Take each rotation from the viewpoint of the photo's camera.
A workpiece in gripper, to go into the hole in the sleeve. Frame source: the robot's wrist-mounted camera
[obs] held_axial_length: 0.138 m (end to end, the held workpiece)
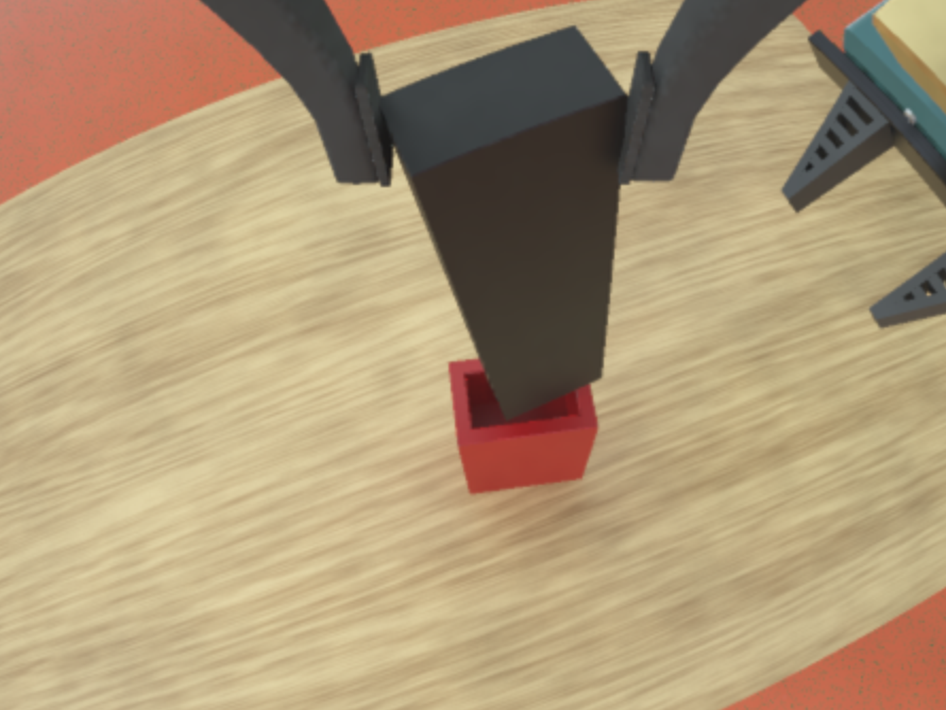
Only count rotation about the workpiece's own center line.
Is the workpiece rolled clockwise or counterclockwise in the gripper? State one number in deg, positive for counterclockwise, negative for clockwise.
23
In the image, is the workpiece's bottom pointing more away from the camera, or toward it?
Away
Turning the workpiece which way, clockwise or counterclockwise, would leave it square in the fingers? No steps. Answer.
Clockwise
